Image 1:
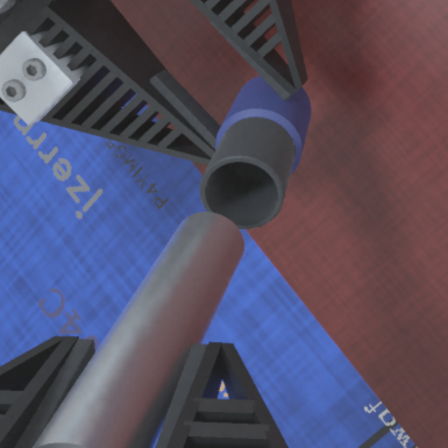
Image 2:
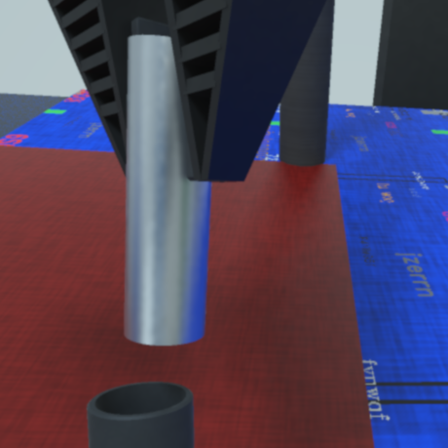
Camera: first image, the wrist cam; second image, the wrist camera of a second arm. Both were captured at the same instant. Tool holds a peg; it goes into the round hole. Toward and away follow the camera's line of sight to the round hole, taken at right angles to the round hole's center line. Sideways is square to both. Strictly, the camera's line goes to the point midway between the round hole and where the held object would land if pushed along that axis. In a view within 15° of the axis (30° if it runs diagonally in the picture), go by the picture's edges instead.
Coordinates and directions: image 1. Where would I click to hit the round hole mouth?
[241, 194]

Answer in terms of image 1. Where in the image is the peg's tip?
[210, 242]

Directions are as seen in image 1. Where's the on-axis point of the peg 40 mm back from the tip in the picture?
[104, 431]

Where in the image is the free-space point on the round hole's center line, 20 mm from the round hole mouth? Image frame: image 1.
[218, 255]

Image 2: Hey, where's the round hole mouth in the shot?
[141, 397]

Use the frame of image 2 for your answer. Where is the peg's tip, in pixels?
[165, 332]

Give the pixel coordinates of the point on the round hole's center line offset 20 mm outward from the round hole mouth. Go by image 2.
[137, 286]

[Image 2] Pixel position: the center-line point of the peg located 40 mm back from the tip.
[172, 92]

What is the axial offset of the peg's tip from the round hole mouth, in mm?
12 mm

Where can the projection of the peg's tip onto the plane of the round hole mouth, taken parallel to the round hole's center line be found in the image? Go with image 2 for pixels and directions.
[167, 398]

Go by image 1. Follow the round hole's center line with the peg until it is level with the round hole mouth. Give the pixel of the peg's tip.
[225, 206]

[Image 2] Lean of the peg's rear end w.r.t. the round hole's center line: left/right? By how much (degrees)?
Right, 3°

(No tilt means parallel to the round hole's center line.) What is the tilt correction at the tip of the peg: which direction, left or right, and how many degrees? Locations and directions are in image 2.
Right, 3°

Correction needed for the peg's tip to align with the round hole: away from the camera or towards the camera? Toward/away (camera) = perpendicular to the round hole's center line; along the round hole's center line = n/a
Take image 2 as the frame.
Away

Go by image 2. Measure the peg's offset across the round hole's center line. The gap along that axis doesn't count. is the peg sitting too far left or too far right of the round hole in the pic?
too far right

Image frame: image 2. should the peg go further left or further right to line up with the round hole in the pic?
further left

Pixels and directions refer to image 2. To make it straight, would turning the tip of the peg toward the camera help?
Yes

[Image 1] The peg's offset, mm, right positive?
-2 mm
